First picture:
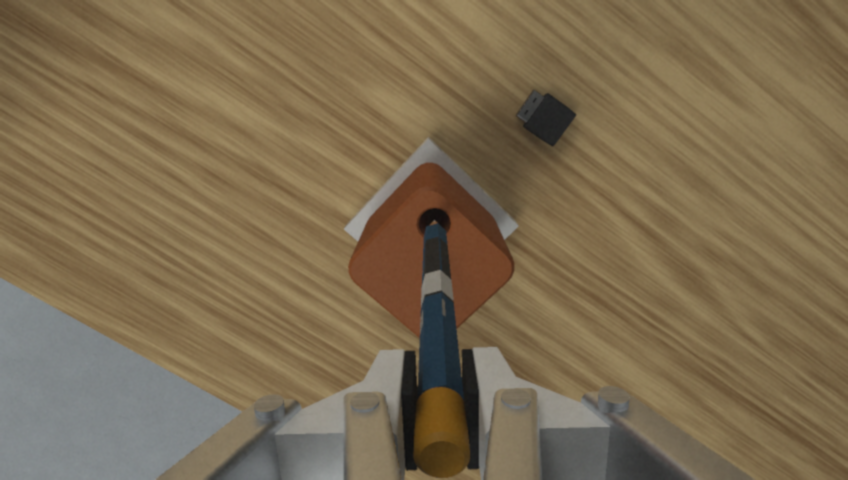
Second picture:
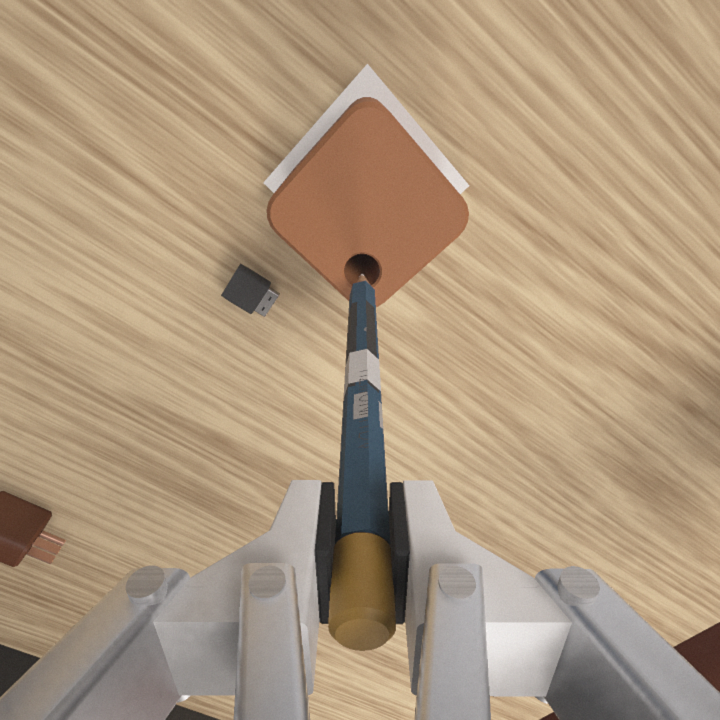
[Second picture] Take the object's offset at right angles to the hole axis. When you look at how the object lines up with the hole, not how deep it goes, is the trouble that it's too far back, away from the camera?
Yes

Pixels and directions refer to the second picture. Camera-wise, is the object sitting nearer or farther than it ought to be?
farther

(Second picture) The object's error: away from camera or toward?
Away from the camera.
